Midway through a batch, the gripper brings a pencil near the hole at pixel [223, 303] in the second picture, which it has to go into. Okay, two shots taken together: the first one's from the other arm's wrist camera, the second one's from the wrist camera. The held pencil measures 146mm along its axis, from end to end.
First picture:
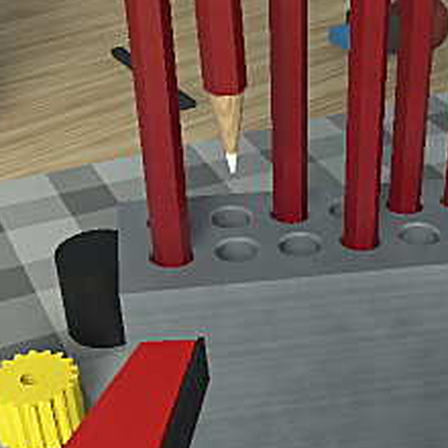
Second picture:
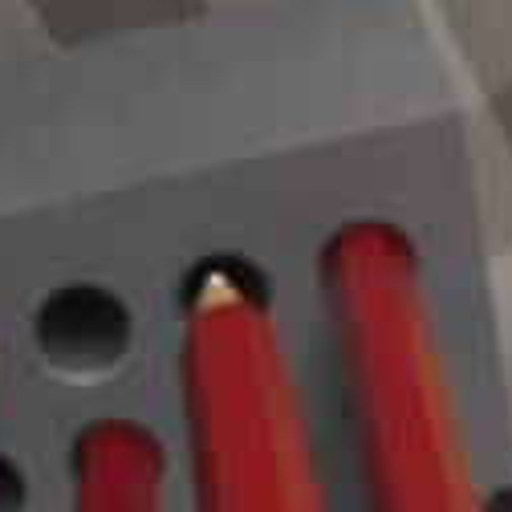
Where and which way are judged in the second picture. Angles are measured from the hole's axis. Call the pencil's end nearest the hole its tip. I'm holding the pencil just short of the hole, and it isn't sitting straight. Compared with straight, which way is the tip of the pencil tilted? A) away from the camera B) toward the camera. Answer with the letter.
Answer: A

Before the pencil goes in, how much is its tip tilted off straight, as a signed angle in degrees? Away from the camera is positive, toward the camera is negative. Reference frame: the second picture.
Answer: +2°

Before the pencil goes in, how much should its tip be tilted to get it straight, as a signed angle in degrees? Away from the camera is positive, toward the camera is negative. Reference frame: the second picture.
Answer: -2°

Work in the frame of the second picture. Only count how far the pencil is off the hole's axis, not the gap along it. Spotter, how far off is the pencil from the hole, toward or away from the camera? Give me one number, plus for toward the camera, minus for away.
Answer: +10.7 mm

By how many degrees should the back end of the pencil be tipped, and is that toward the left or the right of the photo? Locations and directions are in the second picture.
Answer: 2°, toward the left.

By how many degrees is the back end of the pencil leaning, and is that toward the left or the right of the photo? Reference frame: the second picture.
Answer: 2°, toward the right.

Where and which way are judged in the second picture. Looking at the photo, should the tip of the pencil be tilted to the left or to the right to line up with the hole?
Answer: To the right.

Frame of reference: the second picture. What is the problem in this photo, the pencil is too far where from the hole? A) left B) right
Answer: A
